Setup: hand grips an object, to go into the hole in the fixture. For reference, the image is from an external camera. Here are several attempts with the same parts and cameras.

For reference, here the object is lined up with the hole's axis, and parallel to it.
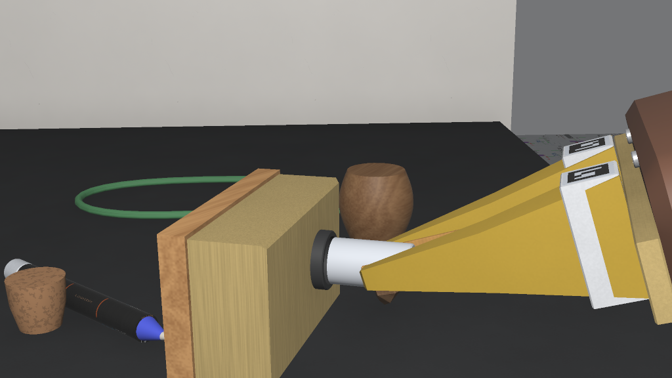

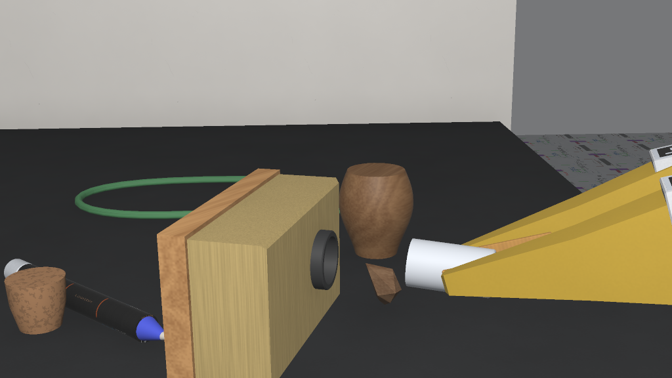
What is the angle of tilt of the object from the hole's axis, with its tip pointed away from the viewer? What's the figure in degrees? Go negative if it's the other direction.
-1.4
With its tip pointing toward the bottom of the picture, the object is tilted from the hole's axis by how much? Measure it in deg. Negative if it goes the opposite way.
-3.1
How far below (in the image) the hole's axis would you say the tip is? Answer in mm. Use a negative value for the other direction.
-1.7
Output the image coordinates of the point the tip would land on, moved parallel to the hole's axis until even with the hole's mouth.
[329, 255]

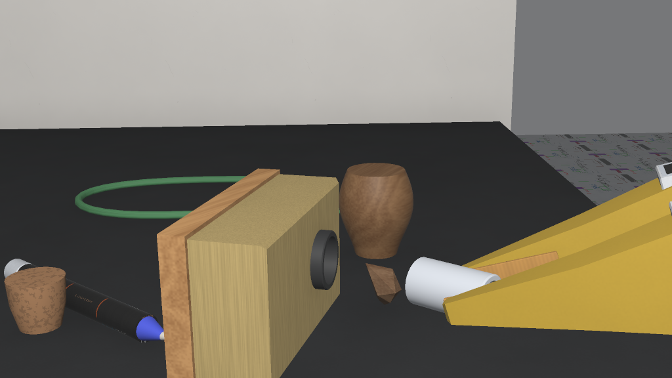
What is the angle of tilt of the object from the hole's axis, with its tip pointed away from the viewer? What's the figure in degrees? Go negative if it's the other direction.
24.8
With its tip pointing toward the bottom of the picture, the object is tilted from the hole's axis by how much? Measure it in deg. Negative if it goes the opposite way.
-7.9
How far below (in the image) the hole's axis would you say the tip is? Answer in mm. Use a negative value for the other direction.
4.3
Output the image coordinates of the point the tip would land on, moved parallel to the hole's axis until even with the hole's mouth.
[329, 272]
